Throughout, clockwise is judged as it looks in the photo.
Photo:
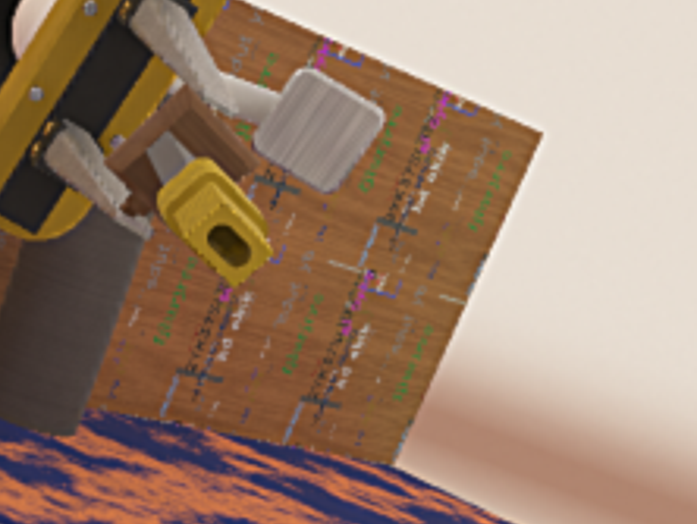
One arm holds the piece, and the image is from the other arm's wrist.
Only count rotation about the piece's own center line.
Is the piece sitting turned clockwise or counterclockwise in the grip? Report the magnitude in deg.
13 degrees clockwise
